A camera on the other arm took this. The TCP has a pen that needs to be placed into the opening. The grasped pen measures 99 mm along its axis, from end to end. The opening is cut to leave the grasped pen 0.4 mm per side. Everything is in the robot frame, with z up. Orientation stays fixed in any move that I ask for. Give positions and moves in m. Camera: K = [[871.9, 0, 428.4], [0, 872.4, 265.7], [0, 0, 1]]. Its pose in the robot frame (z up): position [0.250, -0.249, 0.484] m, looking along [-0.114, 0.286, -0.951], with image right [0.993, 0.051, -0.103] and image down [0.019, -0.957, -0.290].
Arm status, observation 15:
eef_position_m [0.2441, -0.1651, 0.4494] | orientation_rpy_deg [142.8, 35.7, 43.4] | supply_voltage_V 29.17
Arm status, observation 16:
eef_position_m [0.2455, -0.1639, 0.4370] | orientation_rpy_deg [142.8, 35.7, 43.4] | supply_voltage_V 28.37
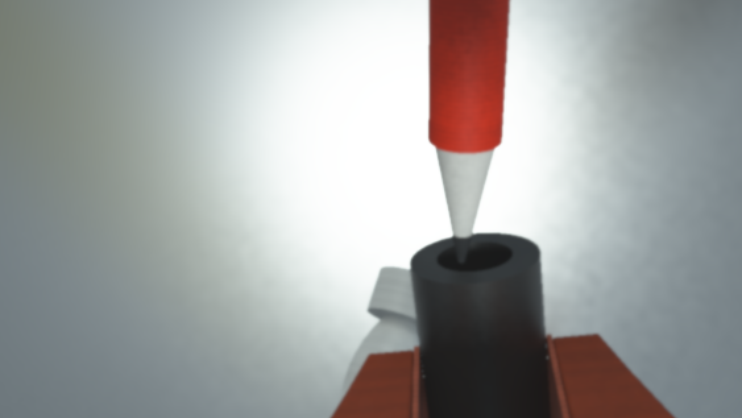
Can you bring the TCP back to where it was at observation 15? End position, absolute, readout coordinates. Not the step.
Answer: [0.2441, -0.1651, 0.4494]
